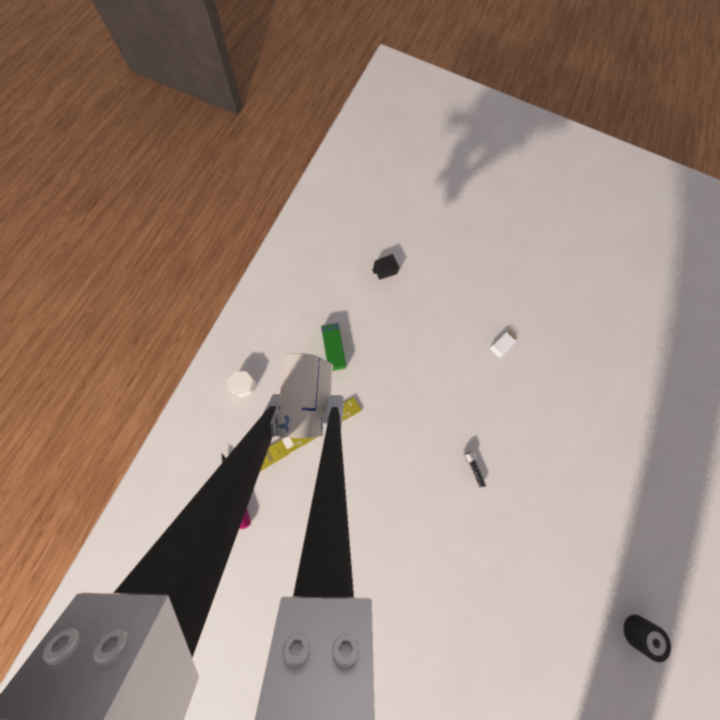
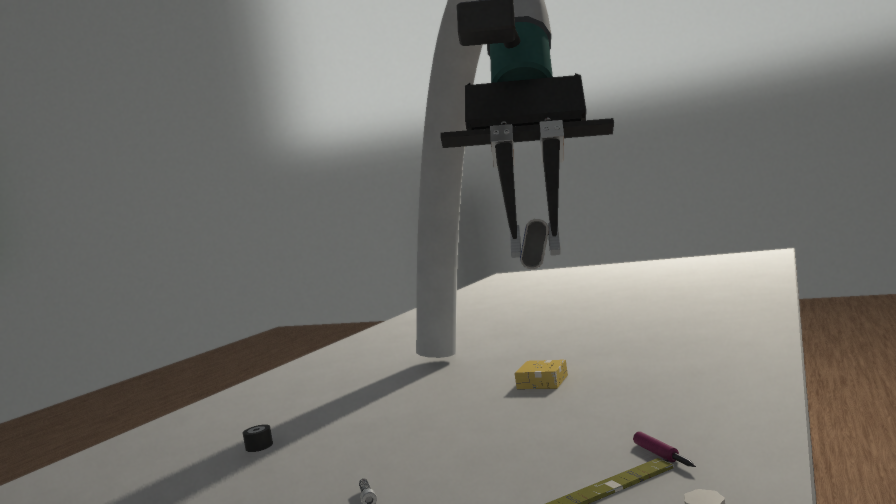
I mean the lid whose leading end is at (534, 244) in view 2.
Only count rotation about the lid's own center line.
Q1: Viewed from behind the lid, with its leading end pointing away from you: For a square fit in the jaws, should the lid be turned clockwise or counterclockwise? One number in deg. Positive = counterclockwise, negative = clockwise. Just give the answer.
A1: -14
